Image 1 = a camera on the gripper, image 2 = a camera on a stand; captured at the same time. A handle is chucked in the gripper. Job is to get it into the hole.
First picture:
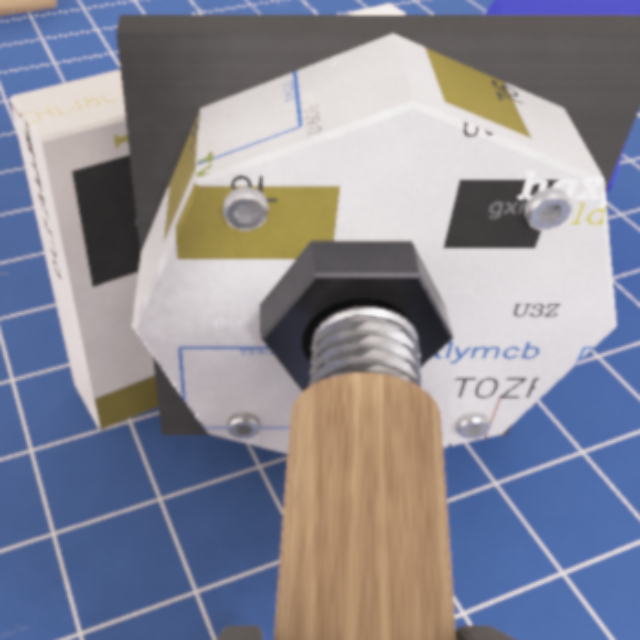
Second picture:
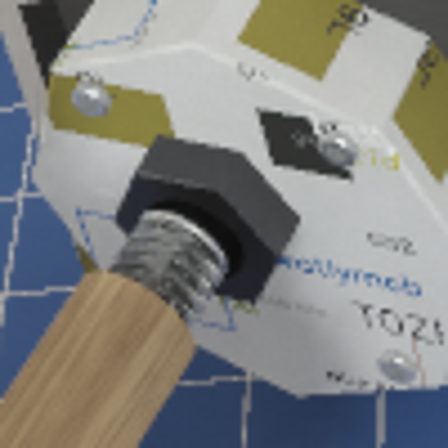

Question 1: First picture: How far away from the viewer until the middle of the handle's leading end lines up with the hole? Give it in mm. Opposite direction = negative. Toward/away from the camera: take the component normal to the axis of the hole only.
+2.6
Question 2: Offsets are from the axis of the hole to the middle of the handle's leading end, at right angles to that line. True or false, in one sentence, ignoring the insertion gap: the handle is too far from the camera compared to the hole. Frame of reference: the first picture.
False, it is not too far from the camera.
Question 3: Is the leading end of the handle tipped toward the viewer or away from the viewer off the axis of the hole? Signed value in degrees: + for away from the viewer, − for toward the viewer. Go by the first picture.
-3
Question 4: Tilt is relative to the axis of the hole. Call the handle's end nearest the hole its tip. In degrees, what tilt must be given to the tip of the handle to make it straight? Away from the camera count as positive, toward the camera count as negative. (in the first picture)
+3°
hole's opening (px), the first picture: [357, 340]
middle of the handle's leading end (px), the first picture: [365, 341]
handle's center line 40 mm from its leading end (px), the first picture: [364, 597]
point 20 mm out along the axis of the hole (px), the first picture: [372, 443]
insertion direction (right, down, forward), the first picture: [0.00, -0.73, 0.69]
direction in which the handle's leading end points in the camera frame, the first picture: [0.11, -0.77, 0.63]
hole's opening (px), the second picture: [194, 239]
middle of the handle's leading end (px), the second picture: [185, 243]
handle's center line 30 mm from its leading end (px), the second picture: [82, 402]
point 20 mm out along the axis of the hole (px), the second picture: [138, 340]
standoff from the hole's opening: 3.0 mm
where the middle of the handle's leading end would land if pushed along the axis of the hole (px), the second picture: [193, 228]
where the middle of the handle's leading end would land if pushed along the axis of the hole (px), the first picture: [362, 327]
